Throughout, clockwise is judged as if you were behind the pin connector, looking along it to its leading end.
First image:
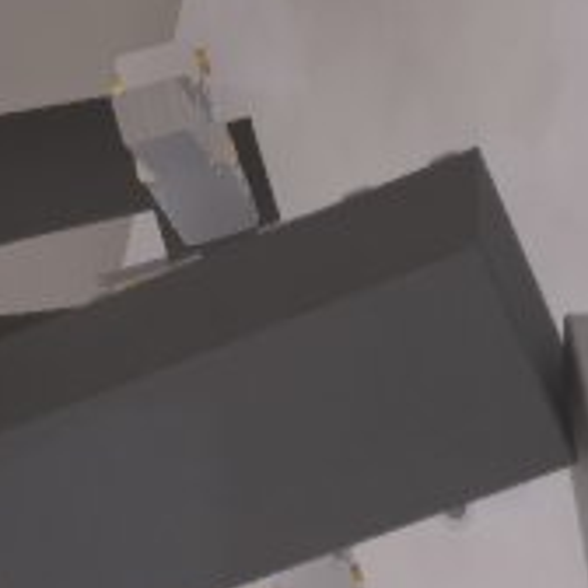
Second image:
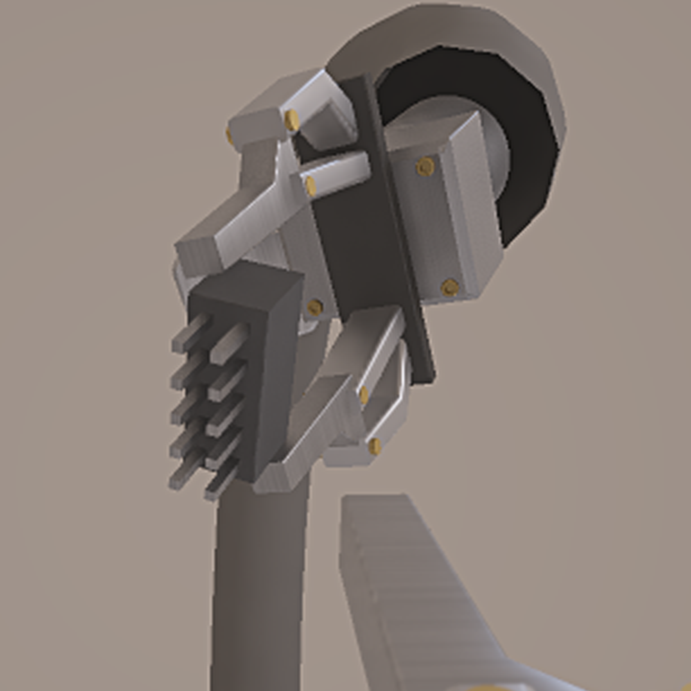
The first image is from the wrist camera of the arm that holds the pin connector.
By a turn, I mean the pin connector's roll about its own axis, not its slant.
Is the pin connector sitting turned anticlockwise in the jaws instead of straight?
Yes
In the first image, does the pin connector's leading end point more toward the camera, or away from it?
Away
